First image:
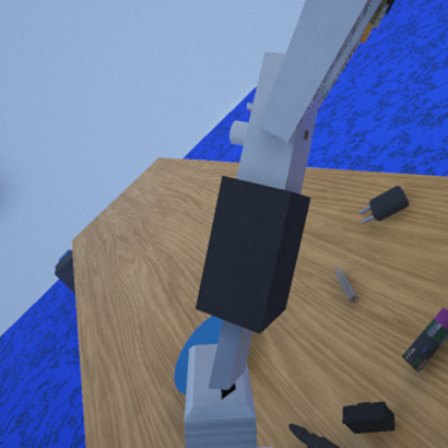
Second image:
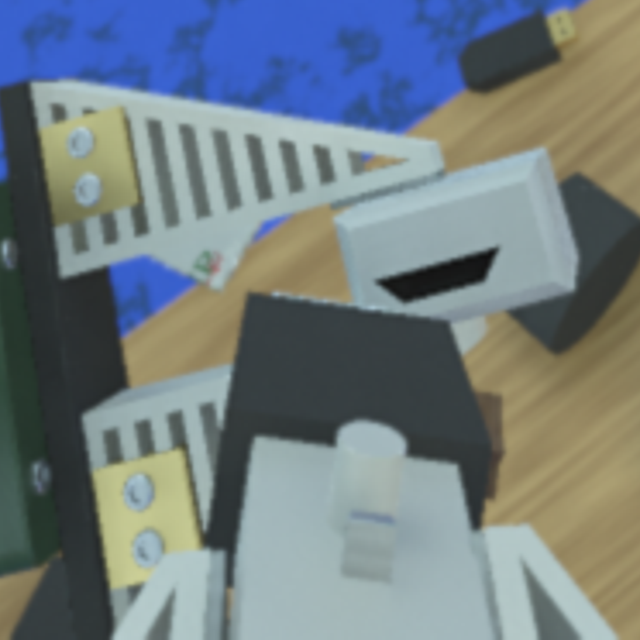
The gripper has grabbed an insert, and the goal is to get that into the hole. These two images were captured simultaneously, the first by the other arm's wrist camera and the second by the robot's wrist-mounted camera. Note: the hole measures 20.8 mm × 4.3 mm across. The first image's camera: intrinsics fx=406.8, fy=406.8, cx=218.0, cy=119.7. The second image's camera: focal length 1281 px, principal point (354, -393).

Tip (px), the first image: (229, 377)
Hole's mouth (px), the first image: (227, 375)
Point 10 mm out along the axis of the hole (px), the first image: (225, 341)
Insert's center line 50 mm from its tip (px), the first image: (270, 187)
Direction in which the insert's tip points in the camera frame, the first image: [-0.23, 0.96, -0.14]
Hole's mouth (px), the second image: (440, 278)
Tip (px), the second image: (335, 315)
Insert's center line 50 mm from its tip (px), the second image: (346, 513)
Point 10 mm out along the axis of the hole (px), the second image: (432, 288)
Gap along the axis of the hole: 9 mm
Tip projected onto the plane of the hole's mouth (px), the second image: (347, 305)
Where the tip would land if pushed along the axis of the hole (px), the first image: (231, 412)
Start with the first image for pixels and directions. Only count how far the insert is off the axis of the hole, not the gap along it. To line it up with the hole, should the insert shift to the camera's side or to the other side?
the other side
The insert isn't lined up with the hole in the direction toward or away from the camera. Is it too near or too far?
Too near
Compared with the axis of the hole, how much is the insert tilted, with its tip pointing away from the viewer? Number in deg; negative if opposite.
-9
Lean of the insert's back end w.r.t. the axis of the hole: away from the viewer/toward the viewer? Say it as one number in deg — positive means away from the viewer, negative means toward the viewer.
9
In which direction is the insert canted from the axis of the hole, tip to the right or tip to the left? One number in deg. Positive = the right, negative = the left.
-16
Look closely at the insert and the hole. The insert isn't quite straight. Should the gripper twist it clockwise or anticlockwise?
anticlockwise
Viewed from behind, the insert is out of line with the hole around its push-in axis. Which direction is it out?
Clockwise
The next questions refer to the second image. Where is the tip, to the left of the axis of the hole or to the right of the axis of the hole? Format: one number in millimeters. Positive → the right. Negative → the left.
-14
